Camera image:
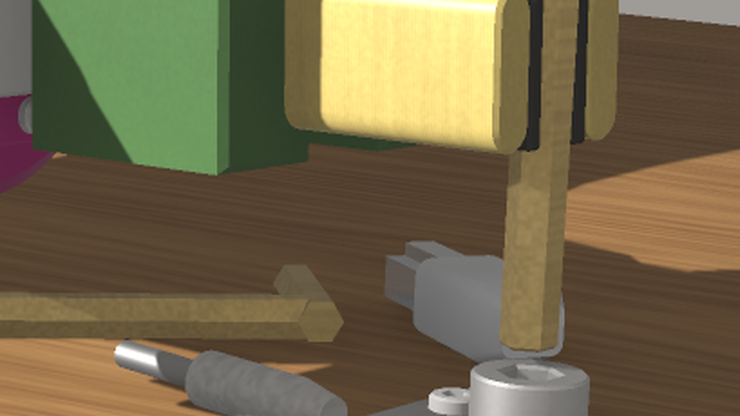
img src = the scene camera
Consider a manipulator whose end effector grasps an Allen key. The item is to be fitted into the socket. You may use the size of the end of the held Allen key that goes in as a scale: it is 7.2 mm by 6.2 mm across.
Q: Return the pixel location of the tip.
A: [528, 346]
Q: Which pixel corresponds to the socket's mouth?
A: [530, 372]
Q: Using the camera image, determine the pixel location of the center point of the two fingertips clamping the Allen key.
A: [560, 66]
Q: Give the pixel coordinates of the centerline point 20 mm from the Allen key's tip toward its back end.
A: [537, 185]
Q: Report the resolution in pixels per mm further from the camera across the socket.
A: 2.0
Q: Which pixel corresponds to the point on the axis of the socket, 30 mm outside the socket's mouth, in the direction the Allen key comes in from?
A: [545, 126]
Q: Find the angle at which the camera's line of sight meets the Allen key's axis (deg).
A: 77
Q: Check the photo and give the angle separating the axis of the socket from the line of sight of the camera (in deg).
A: 76
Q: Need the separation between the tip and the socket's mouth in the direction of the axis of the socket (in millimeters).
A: 2.2
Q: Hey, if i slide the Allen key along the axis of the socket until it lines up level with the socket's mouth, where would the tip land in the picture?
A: [527, 364]
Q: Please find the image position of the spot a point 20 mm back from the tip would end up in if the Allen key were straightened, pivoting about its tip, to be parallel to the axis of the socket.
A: [537, 185]
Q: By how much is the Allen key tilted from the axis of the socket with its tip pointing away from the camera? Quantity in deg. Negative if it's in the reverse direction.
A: 0
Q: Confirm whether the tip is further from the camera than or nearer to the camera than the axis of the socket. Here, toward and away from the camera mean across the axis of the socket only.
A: further
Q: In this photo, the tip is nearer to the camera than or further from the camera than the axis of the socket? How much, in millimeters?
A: 4.2 mm further
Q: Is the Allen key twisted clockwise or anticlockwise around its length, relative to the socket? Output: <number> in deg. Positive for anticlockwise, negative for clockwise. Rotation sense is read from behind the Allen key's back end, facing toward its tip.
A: -1
